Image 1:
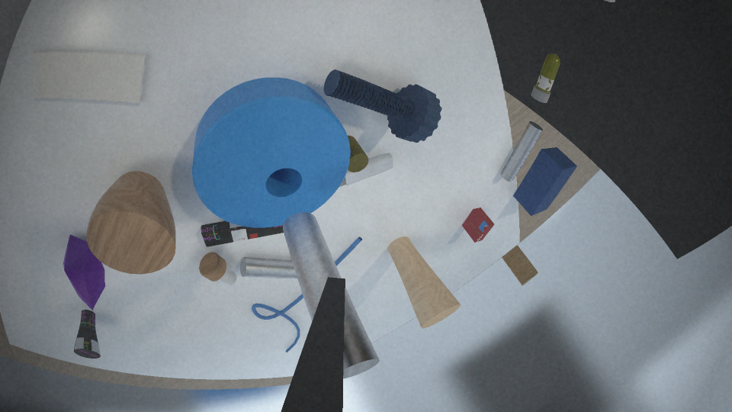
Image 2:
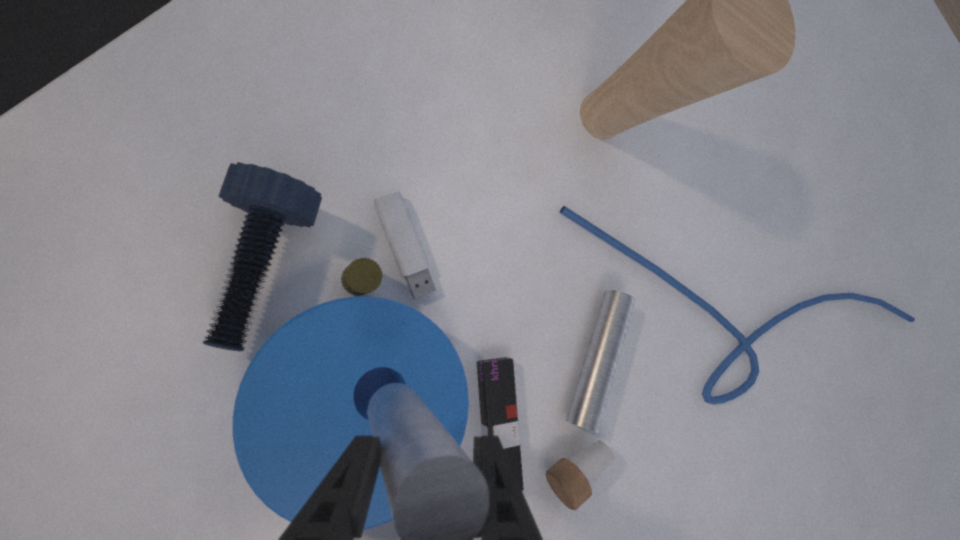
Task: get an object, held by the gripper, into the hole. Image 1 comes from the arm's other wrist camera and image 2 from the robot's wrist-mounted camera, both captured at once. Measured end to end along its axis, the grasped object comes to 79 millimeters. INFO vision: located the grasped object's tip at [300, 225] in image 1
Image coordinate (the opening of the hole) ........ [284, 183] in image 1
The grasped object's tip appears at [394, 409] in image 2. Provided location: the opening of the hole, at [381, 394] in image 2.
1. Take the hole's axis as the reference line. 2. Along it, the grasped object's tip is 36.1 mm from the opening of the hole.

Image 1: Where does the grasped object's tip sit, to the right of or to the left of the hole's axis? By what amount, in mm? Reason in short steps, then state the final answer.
Leading end at [300, 225], hole at [284, 183]
Gap along the axis ≈ 36.1 mm
Pushed straight in, it lands at [285, 181]
Its miss has a component of 1.6 px right
Scale that way ≈ 1.63 px/mm
Offset = 1.6 / 1.63 = 1.0 mm
Answer: right, 1.0 mm
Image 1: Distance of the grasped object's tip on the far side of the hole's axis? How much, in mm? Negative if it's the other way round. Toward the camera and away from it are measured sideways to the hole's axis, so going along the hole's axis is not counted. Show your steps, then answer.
Image 1: leading end at [300, 225], hole at [284, 183]
Image 2: leading end at [394, 409], hole at [381, 394]
Let g be the gap along the axis, d the offset away from image 1's camera, and s the offset to the right in image 1
s ≈ 1.0 mm
In image 1 it looks 23.5 mm out along the axis: 0.68 g + 0.74 d = 23.5
In image 2 it looks 0.6 mm across the axis (down is positive): -0.88 d - 0.47 s = 0.6
Solving: g = 35.9 mm, d = -1.2 mm
Answer: -1.2
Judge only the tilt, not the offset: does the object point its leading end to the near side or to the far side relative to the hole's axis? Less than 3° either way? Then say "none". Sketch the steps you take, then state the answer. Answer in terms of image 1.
If it were straight, the object would be seen about 52° from end-on
It's seen about 47° from end-on
Its rear end leans 52 - 47 = 5° to the near side, so its leading end points to the far side
Answer: far side
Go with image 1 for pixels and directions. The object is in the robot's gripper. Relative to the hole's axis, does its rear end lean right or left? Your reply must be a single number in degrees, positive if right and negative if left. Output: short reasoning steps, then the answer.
Leading end at [300, 225]
50 mm back along its center line: [330, 307]
If it were straight, that would be at [332, 311]
The difference has a component of 0.5 px left
At about 2.34 px/mm, that's 0.5 / 2.34 = 0.2 mm
Its rear end leans asin(0.2 / 50) = 0° that way
Answer: 0
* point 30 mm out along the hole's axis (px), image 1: [295, 219]
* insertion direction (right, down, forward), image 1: [-0.40, -0.70, 0.59]
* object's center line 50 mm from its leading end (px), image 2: [417, 455]
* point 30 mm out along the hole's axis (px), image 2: [395, 407]
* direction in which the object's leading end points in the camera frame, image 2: [-0.29, 0.06, 0.95]
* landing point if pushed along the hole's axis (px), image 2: [377, 393]
